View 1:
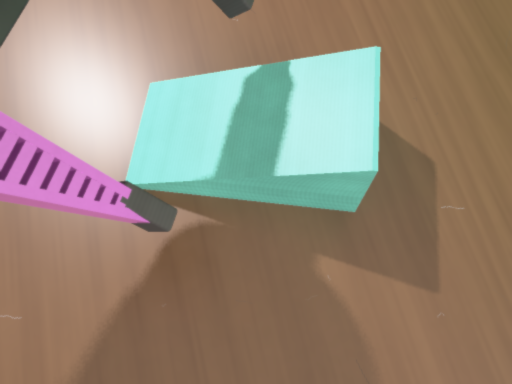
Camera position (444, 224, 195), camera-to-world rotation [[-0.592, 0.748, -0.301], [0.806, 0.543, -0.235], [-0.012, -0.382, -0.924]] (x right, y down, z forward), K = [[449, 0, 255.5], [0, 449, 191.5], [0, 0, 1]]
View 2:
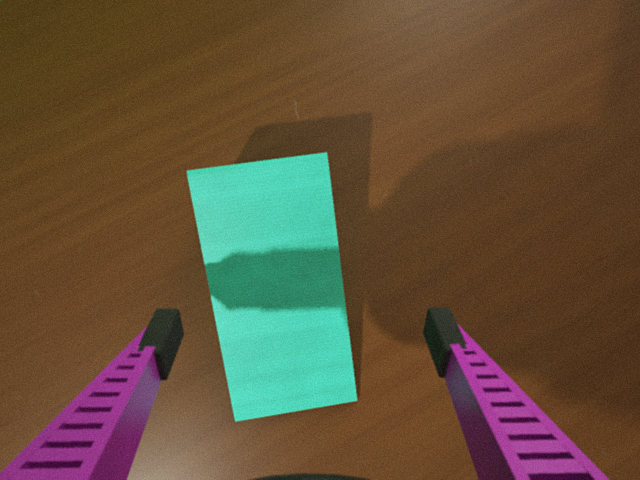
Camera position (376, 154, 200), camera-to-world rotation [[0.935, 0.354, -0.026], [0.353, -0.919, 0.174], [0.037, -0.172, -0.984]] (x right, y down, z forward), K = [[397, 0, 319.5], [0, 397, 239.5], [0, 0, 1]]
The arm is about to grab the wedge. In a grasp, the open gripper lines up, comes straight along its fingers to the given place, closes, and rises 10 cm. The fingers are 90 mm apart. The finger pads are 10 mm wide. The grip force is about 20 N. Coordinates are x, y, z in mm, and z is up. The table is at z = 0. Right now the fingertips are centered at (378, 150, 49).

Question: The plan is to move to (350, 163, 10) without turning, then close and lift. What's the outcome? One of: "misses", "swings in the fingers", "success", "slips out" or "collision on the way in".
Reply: success

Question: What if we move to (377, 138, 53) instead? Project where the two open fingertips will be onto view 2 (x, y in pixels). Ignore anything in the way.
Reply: (164, 352) and (416, 350)

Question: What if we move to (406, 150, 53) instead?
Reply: (253, 351) and (502, 349)

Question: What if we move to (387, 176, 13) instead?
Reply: (248, 272) and (437, 272)

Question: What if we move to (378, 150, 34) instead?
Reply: (193, 320) and (413, 319)

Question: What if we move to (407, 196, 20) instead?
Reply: (303, 246) and (496, 246)

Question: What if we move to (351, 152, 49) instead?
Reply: (118, 289) and (360, 289)
